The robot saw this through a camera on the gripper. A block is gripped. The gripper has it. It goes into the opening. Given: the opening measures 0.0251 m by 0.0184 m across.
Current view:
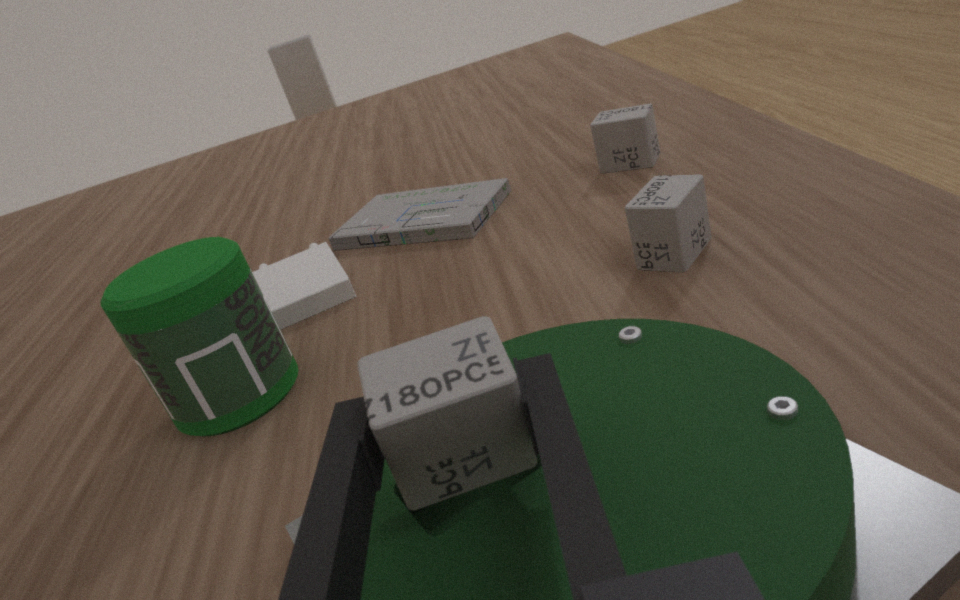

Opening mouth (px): (467, 475)
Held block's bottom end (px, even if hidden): (462, 453)
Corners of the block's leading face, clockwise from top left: (394, 441), (509, 401), (536, 465), (411, 511)
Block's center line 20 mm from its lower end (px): (436, 377)
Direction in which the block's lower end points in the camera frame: [0.20, 0.74, 0.64]
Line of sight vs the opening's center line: 50°
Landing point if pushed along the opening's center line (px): (473, 481)
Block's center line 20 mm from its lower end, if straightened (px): (428, 364)

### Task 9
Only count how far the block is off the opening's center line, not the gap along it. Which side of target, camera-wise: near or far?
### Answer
Near.

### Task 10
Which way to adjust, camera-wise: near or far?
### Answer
Far.

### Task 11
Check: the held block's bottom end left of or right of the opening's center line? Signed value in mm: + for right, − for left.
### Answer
1

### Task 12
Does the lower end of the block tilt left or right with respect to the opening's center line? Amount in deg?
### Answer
Left, 1°

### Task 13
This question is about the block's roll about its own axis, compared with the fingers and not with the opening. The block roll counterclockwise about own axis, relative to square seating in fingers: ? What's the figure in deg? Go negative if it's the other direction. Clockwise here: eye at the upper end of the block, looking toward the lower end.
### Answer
8

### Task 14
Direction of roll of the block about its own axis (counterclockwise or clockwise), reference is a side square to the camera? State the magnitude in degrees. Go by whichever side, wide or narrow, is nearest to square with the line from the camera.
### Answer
Clockwise, 1°

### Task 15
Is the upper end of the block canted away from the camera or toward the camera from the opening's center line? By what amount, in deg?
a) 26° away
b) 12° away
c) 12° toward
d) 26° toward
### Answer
c

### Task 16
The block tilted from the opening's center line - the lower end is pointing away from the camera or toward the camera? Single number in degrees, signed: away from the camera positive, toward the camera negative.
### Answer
12

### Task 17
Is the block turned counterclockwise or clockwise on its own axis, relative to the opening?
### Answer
Clockwise

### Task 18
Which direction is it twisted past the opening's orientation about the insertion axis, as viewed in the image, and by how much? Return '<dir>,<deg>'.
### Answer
clockwise,18
